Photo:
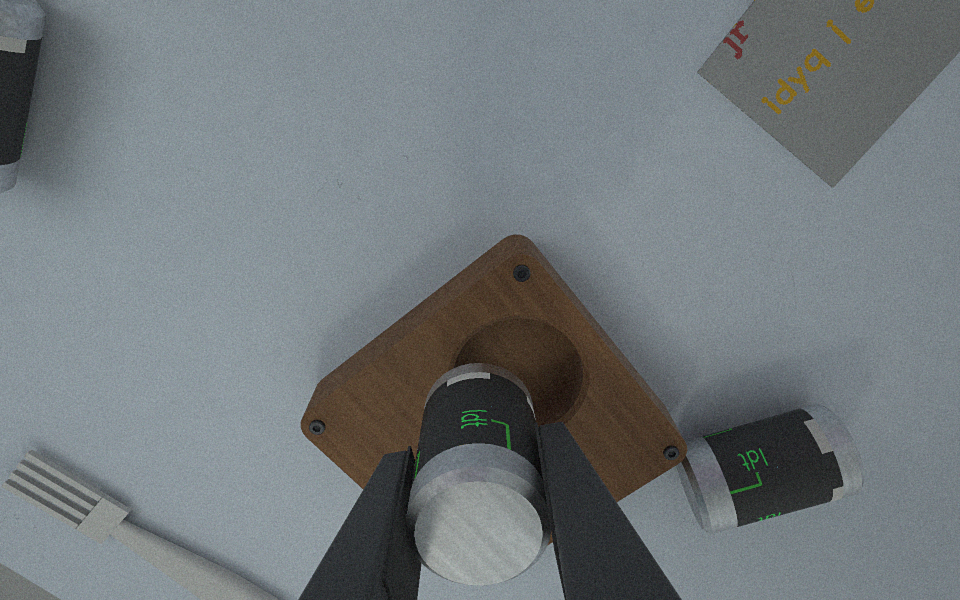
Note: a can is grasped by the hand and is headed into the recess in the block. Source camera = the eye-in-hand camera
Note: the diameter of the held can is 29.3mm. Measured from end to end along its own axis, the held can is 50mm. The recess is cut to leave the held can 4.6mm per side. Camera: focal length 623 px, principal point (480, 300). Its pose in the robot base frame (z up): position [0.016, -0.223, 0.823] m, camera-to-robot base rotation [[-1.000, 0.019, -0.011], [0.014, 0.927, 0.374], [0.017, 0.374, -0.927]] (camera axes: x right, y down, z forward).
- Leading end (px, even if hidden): (478, 408)
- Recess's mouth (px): (518, 380)
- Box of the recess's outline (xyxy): [452, 320, 583, 436]
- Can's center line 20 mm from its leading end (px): (478, 449)
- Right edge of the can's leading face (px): (525, 404)
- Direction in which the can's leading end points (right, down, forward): [0.00, -0.34, 0.94]
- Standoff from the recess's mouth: 13.4 mm
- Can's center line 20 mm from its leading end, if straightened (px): (480, 452)
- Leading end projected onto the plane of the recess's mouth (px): (478, 383)

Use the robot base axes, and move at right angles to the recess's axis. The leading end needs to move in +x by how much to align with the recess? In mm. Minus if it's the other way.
-11.8

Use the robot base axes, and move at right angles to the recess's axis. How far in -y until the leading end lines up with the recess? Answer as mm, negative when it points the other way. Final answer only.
0.7

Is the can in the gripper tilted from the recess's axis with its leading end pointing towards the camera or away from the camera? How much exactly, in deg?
Away, 2°

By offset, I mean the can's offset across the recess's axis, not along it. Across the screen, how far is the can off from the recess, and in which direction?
11.8 mm to the left

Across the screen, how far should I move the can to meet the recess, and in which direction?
11.8 mm to the right

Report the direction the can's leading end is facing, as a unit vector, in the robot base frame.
[-0.02, 0.04, -1.00]

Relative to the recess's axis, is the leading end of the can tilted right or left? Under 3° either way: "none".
none

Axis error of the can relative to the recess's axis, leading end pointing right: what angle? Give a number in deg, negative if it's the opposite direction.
1

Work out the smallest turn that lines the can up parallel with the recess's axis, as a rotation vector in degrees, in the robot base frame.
[-2, -1, 0]
